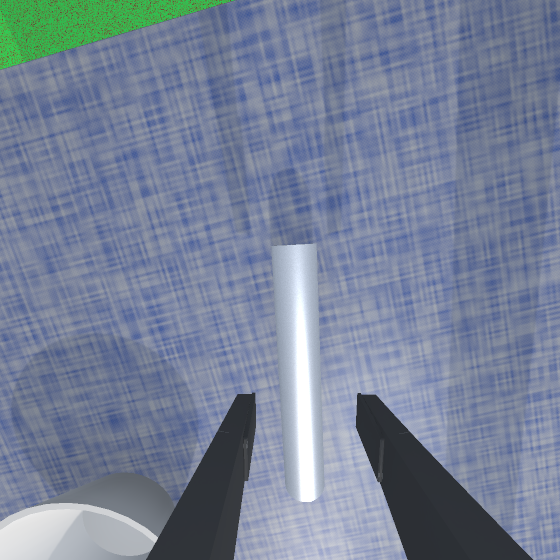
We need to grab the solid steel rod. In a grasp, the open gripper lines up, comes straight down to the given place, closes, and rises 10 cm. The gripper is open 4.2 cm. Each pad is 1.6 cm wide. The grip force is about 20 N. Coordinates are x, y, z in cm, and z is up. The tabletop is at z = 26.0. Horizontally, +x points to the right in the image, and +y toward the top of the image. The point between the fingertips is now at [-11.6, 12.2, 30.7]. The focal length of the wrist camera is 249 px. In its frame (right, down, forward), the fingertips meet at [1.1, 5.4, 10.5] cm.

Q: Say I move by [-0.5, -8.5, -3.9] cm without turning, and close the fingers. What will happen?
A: The fingers miss it, and close on air.
